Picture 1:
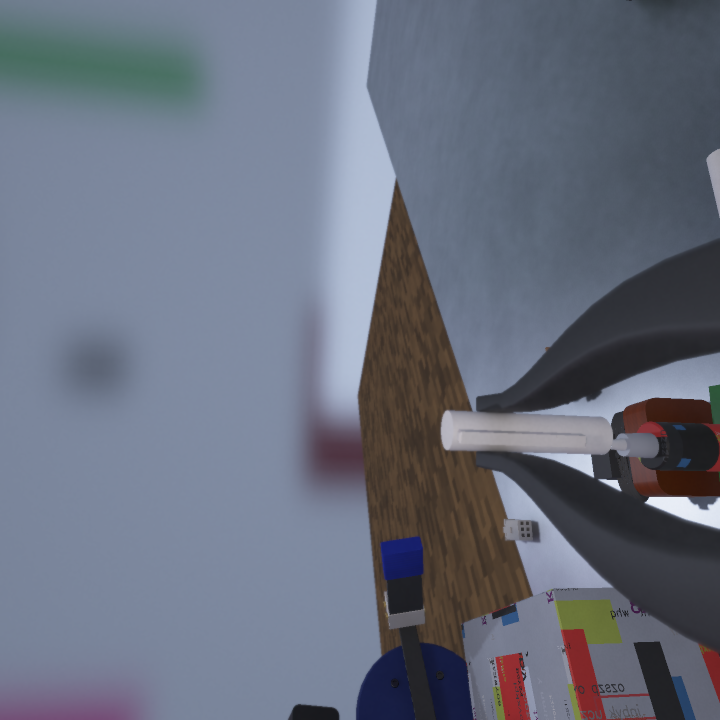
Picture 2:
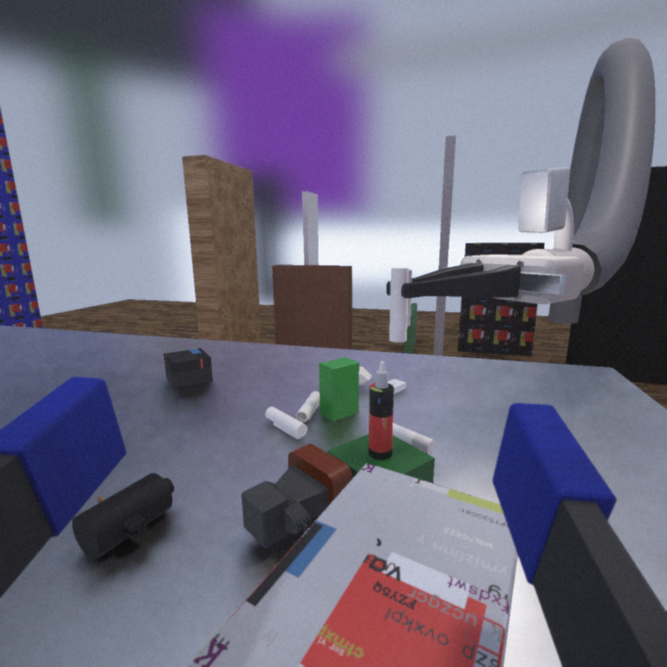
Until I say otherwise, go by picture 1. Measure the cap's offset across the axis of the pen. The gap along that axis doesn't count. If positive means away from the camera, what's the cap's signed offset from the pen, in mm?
-15 mm

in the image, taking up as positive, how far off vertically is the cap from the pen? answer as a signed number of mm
+3 mm

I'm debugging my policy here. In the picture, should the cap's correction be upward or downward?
Downward

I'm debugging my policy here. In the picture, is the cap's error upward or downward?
Upward
